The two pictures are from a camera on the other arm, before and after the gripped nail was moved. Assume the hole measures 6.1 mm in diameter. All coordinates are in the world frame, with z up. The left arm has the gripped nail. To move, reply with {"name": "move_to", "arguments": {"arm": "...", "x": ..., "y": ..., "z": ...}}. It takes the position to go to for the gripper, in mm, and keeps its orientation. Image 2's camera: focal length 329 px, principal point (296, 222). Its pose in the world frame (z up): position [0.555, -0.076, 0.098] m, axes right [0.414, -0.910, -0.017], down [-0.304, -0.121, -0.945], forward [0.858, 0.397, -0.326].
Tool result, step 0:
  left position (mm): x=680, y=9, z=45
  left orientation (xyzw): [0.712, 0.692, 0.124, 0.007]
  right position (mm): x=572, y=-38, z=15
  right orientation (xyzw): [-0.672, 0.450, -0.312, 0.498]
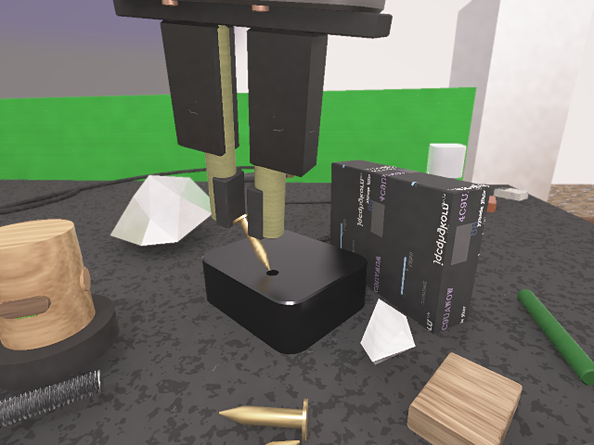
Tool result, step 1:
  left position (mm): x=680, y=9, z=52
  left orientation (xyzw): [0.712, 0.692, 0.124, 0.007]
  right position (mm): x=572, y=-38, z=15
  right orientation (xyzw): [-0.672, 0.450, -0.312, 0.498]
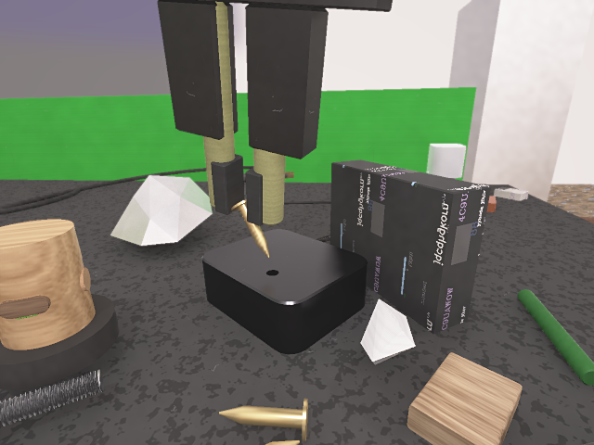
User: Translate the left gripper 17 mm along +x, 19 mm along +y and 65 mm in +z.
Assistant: {"name": "move_to", "arguments": {"arm": "left", "x": 697, "y": 28, "z": 117}}
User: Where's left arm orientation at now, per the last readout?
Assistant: [0.712, 0.692, 0.124, 0.007]
